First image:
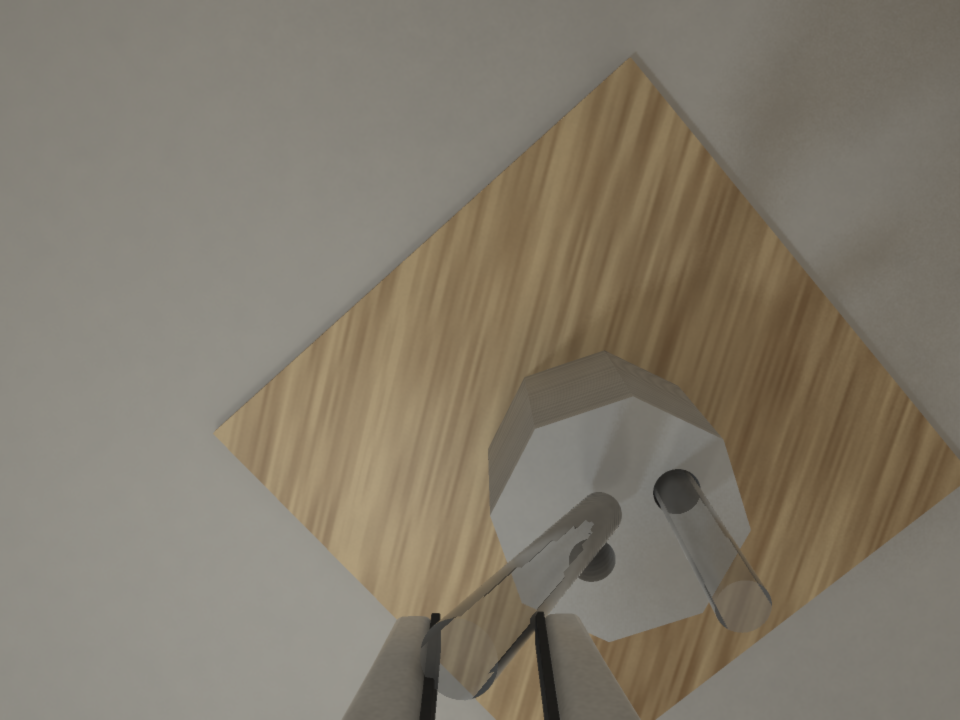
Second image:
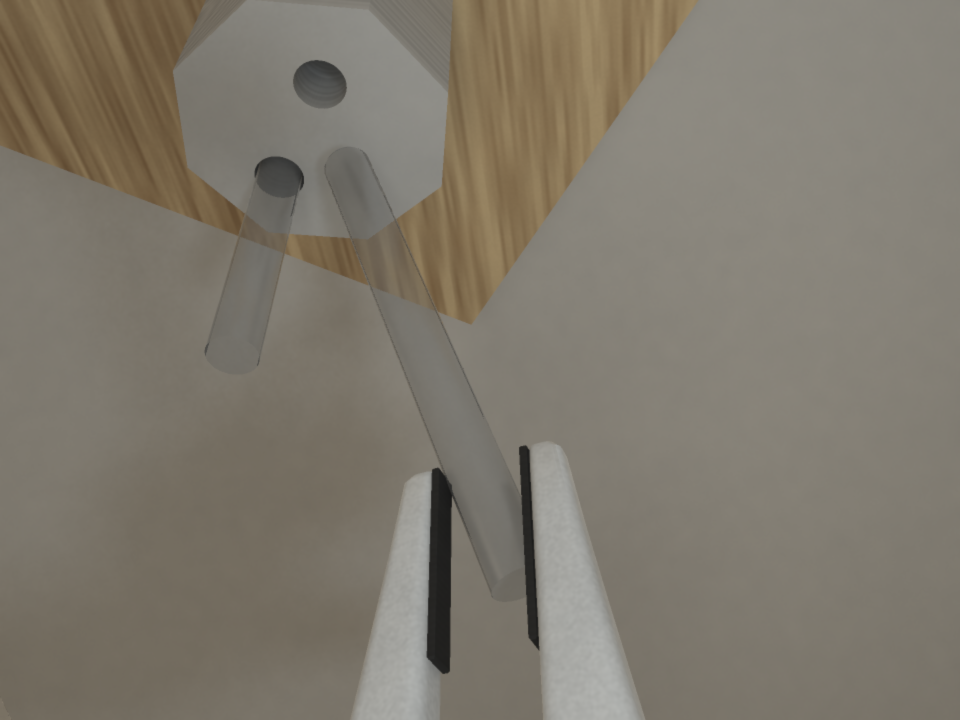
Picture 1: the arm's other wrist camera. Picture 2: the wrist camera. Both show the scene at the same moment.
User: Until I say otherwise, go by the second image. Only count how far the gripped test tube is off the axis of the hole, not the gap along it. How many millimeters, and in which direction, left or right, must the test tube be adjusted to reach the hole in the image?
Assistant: 9 mm, left
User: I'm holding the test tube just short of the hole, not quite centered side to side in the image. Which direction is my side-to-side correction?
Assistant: Leftward.
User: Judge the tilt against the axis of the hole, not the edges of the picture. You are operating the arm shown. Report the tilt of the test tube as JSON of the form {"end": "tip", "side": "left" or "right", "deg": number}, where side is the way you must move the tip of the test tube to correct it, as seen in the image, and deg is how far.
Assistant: {"end": "tip", "side": "right", "deg": 20}
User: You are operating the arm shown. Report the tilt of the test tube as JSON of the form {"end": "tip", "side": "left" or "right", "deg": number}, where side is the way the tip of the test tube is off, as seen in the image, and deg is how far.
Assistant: {"end": "tip", "side": "left", "deg": 20}
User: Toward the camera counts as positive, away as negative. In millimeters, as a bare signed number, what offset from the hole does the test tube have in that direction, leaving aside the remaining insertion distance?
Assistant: -12
